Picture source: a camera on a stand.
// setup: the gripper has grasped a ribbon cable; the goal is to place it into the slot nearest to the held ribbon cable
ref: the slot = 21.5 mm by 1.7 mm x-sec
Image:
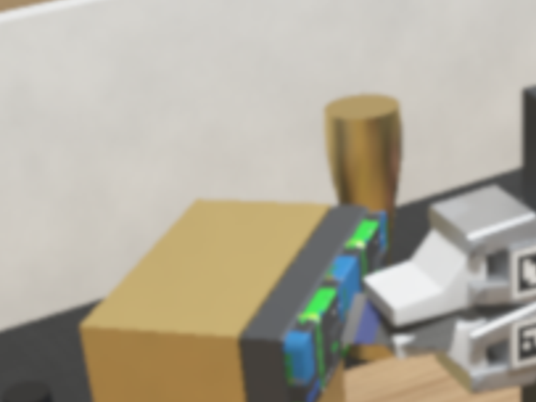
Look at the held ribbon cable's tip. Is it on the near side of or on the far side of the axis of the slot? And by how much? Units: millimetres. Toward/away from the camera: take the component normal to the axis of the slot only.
Unclear from this view: probably between 6.0 mm to the near side and 7.0 mm to the far side. I'd look again from closer, or from another side.
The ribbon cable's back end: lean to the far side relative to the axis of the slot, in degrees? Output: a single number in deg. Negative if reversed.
0
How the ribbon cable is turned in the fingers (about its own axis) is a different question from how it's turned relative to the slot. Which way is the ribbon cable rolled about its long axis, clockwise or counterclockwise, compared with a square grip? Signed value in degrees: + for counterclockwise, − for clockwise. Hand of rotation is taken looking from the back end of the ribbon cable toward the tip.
20
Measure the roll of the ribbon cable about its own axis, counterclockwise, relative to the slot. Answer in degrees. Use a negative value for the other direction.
20
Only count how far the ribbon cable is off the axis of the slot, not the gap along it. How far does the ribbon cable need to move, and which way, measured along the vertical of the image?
5.2 mm toward the bottom
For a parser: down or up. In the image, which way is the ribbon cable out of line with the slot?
up
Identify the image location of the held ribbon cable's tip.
[348, 317]
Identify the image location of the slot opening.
[342, 334]
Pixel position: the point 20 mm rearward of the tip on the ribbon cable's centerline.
[412, 321]
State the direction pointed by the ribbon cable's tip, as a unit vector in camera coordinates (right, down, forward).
[-0.95, -0.09, 0.31]
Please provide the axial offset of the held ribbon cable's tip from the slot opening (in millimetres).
1.7
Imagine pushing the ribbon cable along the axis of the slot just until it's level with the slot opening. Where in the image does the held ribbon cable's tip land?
[343, 317]
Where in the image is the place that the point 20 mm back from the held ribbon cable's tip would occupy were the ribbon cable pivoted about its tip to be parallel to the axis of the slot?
[412, 321]
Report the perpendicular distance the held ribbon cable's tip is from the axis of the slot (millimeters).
5.3
